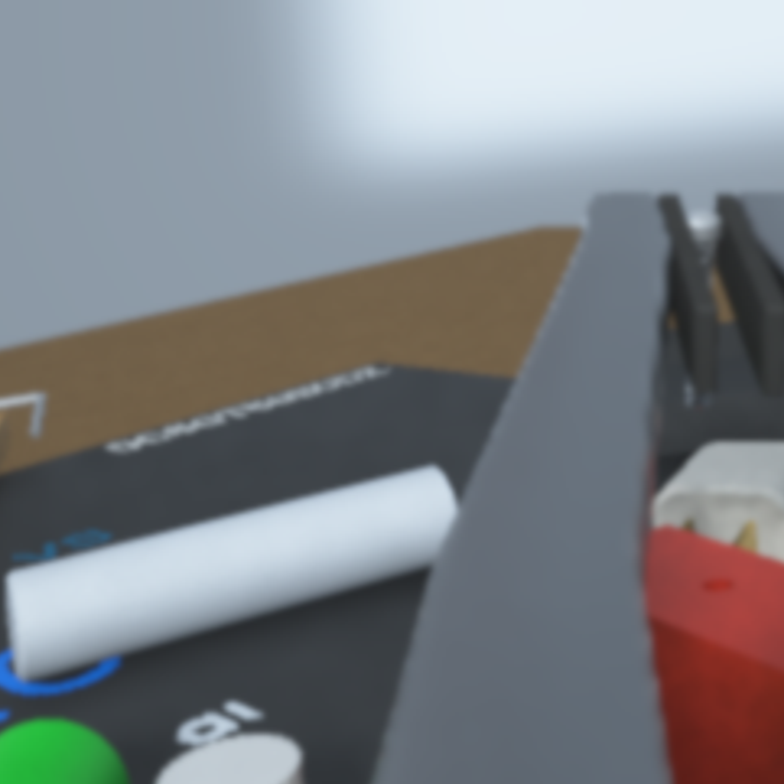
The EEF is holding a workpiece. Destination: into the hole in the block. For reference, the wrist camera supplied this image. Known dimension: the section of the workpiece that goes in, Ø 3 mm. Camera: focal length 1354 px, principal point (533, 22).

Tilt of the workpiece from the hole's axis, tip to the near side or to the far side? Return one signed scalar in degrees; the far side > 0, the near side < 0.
13
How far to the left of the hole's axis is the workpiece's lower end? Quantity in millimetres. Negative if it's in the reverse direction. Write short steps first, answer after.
Tip at (697, 402), hole at (718, 585)
Gap along the axis ≈ 24.4 mm
Pushed straight in, it lands at (720, 602)
Its miss has a component of 0.8 px right
Scale that way ≈ 8.05 px/mm
Offset = 0.8 / 8.05 = 0.1 mm
=> -0.1
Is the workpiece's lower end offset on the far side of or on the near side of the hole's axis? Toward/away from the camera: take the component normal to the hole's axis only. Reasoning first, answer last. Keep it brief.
Tip at (697, 402), hole at (718, 585)
Gap along the axis ≈ 24.4 mm
Pushed straight in, it lands at (720, 602)
Its miss has a component of 17.0 px to the near side
Scale that way ≈ 3.15 px/mm
Offset = 17.0 / 3.15 = 5.4 mm
=> Near side
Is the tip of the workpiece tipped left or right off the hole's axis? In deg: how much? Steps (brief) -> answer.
Tip at (697, 402)
20 mm back along its center line: (701, 249)
If it were straight, that would be at (679, 240)
The difference has a component of 20.9 px right
At about 8.21 px/mm, that's 20.9 / 8.21 = 2.5 mm
Its tail end leans asin(2.5 / 20) = 7° that way, so its tip points left
=> 7 degrees left
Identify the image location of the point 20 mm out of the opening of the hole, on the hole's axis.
(699, 426)
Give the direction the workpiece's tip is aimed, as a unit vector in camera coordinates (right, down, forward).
[0.00, 0.98, 0.19]
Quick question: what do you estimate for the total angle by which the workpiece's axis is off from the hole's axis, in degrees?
15
